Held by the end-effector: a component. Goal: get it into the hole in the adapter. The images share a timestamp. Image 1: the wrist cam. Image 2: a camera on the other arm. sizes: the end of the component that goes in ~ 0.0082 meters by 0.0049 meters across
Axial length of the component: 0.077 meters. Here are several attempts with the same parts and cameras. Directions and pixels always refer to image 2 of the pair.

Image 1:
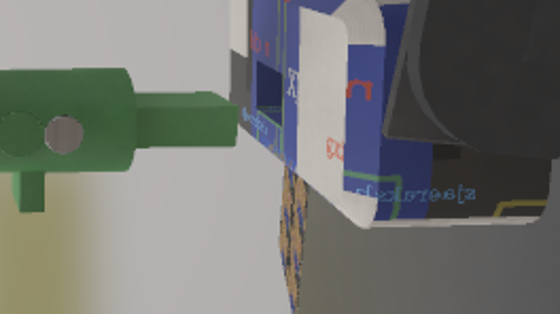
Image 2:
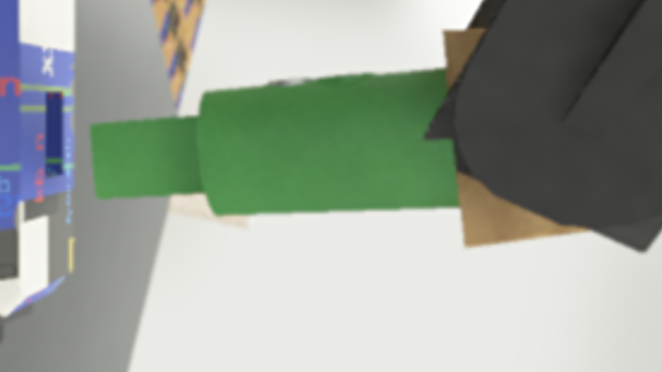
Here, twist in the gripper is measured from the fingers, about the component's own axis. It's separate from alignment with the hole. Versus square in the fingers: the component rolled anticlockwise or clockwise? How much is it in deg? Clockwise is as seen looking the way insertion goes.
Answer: 14 degrees clockwise
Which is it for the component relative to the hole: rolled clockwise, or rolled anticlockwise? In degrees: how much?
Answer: 0 degrees
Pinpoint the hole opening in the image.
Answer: [54, 133]
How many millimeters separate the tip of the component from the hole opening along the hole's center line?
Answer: 4.0 mm

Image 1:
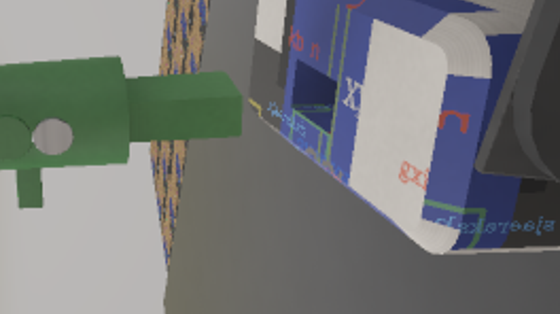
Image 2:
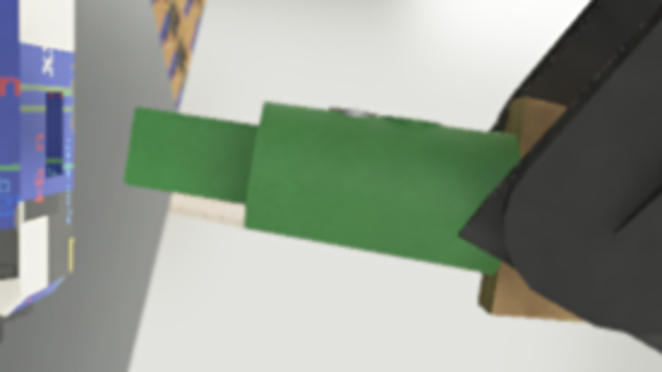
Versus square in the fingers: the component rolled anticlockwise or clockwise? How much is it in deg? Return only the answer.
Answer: 23 degrees clockwise
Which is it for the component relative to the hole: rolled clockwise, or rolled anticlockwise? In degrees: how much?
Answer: 2 degrees clockwise
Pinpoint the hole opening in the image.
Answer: [54, 133]
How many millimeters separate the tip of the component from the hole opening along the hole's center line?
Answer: 8.3 mm
